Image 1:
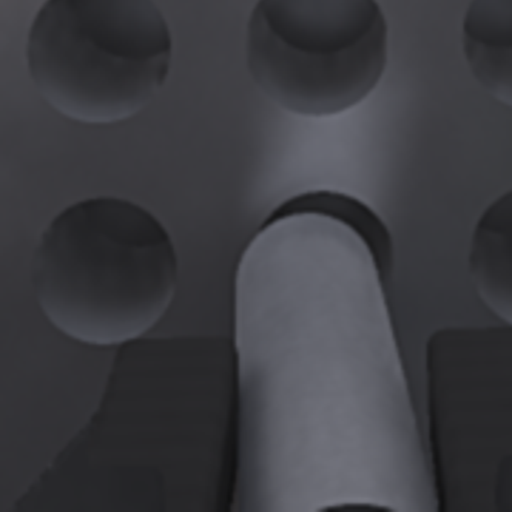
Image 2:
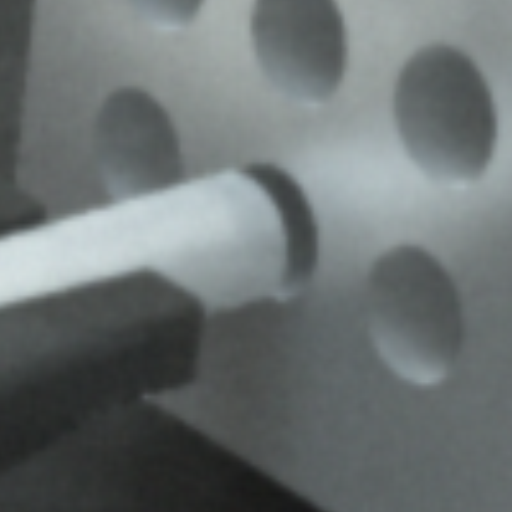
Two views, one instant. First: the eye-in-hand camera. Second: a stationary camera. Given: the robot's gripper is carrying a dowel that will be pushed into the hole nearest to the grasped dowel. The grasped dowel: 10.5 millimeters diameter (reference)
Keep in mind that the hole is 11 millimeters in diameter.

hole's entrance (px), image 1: [323, 263]
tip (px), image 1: [306, 285]
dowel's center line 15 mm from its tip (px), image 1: [320, 389]
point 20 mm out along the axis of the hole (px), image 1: [319, 405]
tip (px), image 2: [238, 236]
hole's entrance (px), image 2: [271, 231]
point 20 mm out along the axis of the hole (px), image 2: [79, 280]
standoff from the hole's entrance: 2.4 mm
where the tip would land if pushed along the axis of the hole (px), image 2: [260, 231]
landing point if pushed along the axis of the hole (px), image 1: [307, 271]
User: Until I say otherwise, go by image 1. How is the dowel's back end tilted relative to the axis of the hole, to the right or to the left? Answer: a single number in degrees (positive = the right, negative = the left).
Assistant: 5
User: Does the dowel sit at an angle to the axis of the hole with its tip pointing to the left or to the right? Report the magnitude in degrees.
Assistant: 5° left
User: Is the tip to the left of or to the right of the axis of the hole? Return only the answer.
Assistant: left
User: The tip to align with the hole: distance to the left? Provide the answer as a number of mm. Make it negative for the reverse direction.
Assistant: -1.2
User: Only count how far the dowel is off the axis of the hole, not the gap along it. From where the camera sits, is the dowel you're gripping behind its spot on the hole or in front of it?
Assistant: Behind
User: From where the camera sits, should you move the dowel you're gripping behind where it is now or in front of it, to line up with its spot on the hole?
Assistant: In front
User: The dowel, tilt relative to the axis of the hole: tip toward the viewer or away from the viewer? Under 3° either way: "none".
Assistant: none
